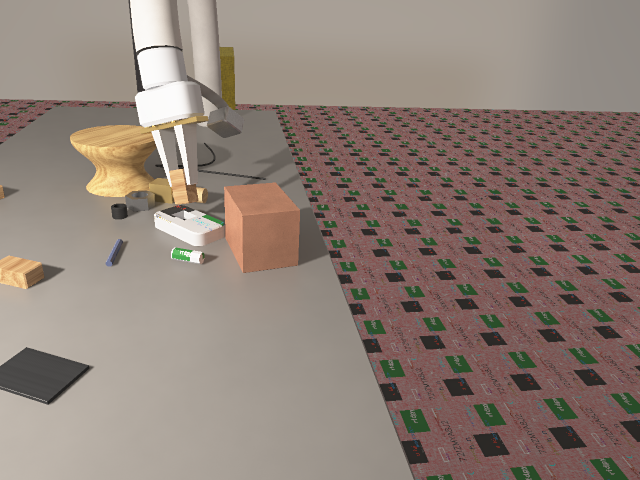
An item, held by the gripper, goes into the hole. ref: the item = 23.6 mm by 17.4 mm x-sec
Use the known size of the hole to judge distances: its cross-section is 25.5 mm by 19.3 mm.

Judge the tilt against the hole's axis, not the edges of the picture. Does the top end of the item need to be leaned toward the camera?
Yes

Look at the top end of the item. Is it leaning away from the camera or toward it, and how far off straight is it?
Away from the camera, 19 degrees

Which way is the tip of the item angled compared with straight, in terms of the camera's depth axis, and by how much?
Toward the camera, 19°

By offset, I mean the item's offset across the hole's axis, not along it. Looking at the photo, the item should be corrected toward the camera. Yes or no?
Yes

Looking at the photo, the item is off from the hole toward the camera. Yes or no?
No

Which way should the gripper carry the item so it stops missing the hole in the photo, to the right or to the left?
It should carry it to the left.

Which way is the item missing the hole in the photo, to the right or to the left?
It's missing it to the right.

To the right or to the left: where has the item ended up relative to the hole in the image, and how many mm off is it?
To the right, 4.4 mm

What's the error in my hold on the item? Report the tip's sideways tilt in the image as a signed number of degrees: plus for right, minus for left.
7°

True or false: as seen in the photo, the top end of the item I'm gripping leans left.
True

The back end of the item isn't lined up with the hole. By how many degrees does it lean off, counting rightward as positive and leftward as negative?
-7°
